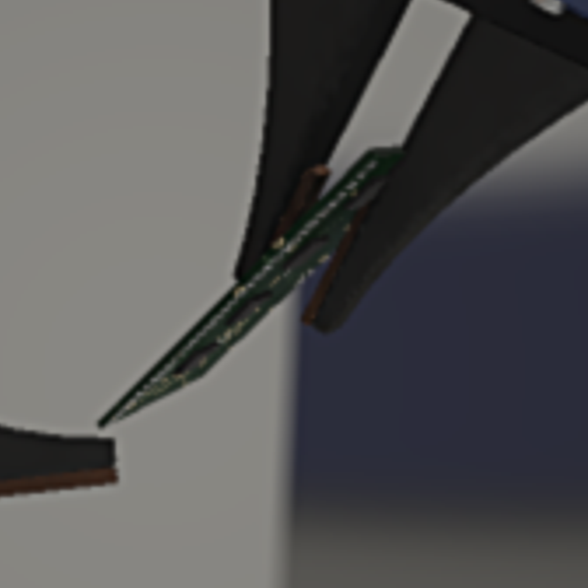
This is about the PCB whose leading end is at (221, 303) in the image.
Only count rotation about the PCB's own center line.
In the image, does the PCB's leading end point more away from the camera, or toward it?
toward
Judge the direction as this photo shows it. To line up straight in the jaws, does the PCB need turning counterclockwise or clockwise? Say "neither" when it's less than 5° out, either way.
counterclockwise
